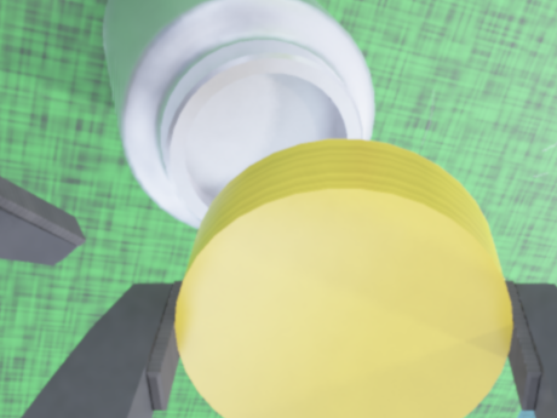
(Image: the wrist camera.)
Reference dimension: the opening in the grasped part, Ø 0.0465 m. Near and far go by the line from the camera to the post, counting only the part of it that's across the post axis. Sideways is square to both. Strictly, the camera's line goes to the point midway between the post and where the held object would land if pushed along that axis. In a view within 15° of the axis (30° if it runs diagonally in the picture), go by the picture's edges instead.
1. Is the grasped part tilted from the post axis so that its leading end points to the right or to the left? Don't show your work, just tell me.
right

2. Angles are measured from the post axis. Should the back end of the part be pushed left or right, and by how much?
Right, 15°

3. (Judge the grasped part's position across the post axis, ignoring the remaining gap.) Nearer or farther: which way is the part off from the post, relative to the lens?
Nearer

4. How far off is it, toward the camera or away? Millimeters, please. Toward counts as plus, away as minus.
+1.8 mm

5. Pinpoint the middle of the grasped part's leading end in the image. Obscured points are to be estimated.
(343, 277)

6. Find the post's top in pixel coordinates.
(268, 153)

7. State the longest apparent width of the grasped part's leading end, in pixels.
303

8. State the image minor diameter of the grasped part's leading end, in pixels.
252

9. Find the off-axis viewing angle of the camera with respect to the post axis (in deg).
27

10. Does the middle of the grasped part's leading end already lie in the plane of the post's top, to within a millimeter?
no

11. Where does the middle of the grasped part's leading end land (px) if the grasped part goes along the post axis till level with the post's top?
(271, 144)

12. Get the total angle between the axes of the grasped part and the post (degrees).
17
